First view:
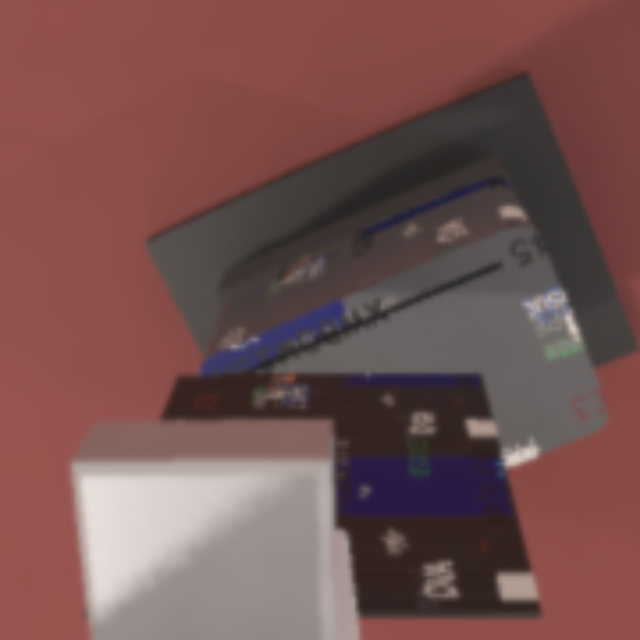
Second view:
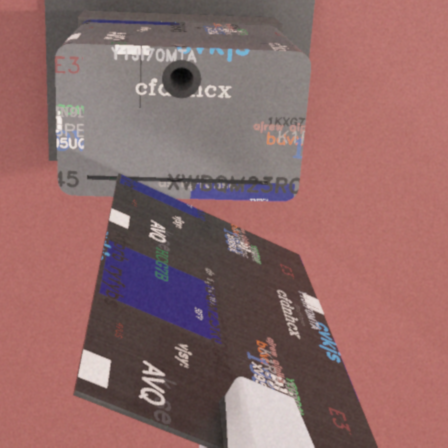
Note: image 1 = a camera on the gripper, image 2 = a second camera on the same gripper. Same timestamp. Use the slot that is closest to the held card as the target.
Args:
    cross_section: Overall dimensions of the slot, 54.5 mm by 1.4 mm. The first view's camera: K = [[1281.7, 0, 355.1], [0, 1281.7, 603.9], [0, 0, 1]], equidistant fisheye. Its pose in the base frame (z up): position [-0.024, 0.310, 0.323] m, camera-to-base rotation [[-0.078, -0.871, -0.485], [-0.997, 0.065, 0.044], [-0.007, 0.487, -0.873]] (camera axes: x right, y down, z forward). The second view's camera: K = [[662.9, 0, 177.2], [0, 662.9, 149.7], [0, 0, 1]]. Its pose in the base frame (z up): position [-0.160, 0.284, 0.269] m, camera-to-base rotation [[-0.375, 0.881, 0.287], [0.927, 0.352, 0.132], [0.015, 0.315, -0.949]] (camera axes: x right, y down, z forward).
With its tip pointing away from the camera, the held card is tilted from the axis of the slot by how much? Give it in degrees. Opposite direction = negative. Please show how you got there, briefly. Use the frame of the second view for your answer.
If it were straight, the held card would be seen about 24° from end-on
It's seen about 24° from end-on
Its rear end leans 24 - 24 = 0°
So: 0
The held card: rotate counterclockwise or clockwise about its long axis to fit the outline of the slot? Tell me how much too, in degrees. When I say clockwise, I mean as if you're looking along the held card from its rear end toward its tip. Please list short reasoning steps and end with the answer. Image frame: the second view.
Across its tip, its midline runs from (122, 176) to (294, 253)
Matched to the slot, that would run from (114, 212) to (306, 218)
So it's rolled about 24° clockwise
So: 24° counterclockwise
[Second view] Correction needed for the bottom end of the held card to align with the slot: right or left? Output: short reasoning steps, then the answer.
Tip at (210, 215), slot at (177, 180)
Gap along the axis ≈ 25.1 mm
Pushed straight in, it lands at (205, 181)
Its miss has a component of 27.5 px right
Scale that way ≈ 3.31 px/mm
Offset = 27.5 / 3.31 = 8.3 mm
So: left
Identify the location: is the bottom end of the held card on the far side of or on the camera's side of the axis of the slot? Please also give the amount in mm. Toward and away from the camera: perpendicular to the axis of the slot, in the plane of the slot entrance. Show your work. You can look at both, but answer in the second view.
The second view: tip at (210, 215), slot at (177, 180)
The first view: tip at (329, 375), slot at (372, 318)
Let g be the gap along the axis, d the offset away from the second view's camera, and s the offset to the right in the second view
s ≈ 8.3 mm
In the second view it looks 9.8 mm out along the axis: 0.36 g + 0.93 d - 0.05 s = 9.8
In the first view it looks 10.0 mm out along the axis: 0.28 g - 0.82 d + 0.49 s = 10.0
Solving: g = 25.0 mm, d = 1.3 mm
So: 1.3 mm to the far side
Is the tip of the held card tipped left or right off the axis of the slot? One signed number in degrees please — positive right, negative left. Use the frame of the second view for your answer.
0
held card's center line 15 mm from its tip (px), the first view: (327, 404)
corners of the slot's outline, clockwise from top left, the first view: (249, 367), (496, 262), (499, 269), (252, 374)
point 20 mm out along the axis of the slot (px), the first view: (373, 349)
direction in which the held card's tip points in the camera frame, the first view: [0.01, -0.49, 0.87]
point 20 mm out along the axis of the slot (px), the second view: (178, 206)
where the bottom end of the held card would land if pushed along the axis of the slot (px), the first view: (332, 333)
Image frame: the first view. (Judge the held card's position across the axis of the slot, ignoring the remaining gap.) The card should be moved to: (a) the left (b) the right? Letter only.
b
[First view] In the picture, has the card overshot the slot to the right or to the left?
It has overshot to the left.
